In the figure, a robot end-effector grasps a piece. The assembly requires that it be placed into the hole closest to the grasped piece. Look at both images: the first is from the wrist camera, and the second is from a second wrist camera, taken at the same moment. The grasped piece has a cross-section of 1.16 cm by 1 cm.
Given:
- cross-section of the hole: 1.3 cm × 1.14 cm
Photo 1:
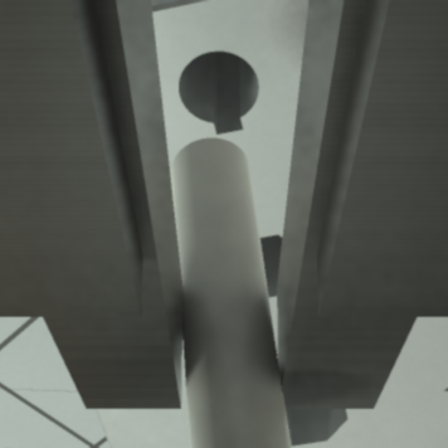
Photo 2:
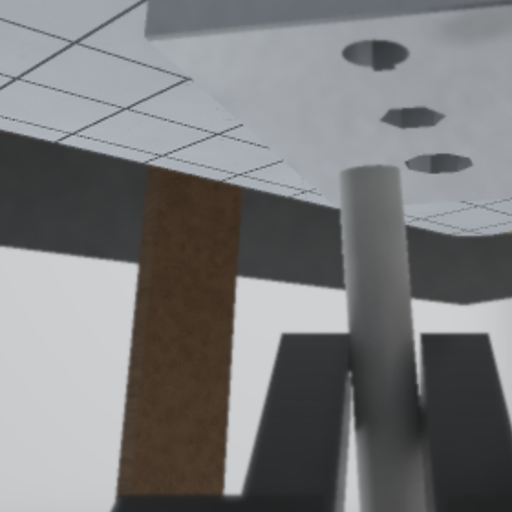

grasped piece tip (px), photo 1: (210,170)
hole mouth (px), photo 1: (218,88)
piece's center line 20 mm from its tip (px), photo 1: (221,271)
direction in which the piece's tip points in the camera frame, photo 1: [-0.08, -0.69, 0.72]
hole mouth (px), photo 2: (375,54)
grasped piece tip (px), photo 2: (369,172)
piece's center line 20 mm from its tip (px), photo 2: (378,298)
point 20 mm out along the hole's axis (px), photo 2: (375,168)
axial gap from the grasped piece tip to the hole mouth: 20.4 mm
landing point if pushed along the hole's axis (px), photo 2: (370,56)
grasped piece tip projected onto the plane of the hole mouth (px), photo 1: (212,93)
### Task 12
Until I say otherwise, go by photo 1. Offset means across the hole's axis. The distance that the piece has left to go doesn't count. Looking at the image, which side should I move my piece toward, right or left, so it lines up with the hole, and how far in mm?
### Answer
Right, 0.9 mm
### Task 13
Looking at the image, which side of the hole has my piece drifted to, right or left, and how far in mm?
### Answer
Left, 0.9 mm
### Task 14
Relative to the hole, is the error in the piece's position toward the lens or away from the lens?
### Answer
Away from the lens
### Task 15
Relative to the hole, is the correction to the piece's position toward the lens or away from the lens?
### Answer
Toward the lens
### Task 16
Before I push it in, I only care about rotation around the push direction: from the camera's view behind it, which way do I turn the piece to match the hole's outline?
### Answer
Counterclockwise
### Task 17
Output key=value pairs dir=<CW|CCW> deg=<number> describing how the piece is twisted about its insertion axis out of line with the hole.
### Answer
dir=CW deg=13
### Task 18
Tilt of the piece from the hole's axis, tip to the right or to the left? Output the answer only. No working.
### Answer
left
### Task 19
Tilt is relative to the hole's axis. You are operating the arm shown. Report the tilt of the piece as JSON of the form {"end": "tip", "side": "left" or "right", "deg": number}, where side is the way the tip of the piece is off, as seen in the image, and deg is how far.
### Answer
{"end": "tip", "side": "left", "deg": 4}
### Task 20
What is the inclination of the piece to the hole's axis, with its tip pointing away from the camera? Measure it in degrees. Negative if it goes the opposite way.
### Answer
-4
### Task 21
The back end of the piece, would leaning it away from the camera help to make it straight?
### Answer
No
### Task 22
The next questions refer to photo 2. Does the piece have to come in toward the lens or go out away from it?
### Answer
in
